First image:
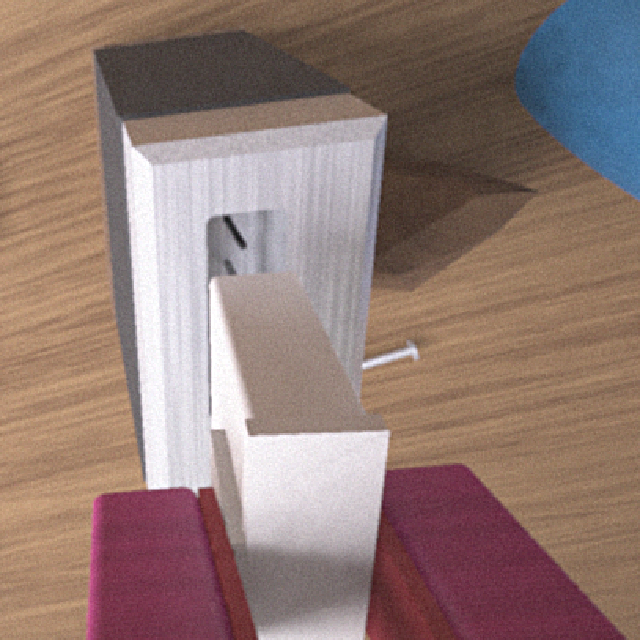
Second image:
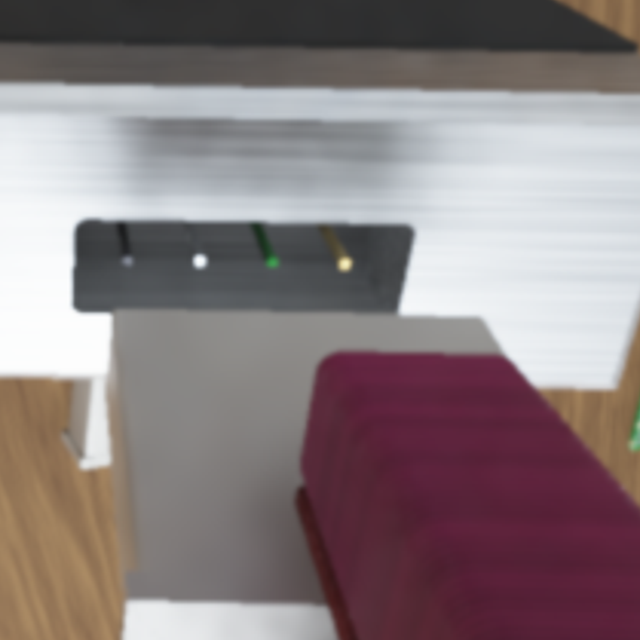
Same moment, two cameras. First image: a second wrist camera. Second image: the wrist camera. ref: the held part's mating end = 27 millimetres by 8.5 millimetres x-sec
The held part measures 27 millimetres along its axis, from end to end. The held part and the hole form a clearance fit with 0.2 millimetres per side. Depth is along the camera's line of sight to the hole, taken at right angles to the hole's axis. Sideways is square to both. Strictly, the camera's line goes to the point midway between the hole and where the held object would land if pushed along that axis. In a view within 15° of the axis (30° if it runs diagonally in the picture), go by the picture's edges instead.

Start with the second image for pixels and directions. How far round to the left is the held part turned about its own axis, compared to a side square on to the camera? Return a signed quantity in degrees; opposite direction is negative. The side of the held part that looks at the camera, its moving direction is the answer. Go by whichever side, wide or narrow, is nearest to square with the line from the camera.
-23

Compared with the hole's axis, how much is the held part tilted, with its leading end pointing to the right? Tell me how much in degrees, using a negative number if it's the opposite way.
2

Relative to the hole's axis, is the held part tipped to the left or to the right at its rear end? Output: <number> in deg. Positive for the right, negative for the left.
-2

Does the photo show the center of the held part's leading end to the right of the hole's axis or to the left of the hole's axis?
Right

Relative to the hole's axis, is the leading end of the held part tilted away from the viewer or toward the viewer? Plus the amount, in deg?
Toward, 4 deg

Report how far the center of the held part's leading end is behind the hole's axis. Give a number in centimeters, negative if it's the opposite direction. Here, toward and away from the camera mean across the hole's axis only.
0.2
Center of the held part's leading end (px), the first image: [252, 386]
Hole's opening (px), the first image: [246, 321]
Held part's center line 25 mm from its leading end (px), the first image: [301, 564]
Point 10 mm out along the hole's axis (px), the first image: [268, 366]
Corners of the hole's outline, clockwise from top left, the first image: [205, 216], [288, 207], [281, 413], [209, 420]
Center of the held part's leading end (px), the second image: [289, 357]
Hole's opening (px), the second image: [239, 270]
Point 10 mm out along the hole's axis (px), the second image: [262, 333]
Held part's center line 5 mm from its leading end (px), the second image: [303, 400]
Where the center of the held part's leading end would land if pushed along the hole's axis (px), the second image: [262, 290]
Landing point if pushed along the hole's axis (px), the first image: [230, 338]
